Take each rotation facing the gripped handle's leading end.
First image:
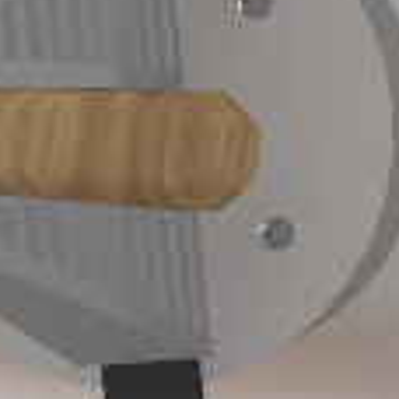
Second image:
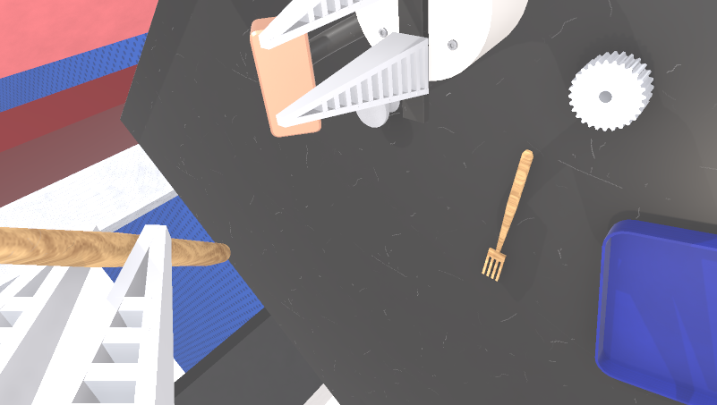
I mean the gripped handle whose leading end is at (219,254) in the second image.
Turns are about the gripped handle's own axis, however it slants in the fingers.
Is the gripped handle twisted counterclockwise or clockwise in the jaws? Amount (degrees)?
Clockwise, 14 degrees

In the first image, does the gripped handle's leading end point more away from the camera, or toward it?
Toward

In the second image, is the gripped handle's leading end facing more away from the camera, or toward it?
Away

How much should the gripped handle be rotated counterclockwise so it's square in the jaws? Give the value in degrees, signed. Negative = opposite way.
+14
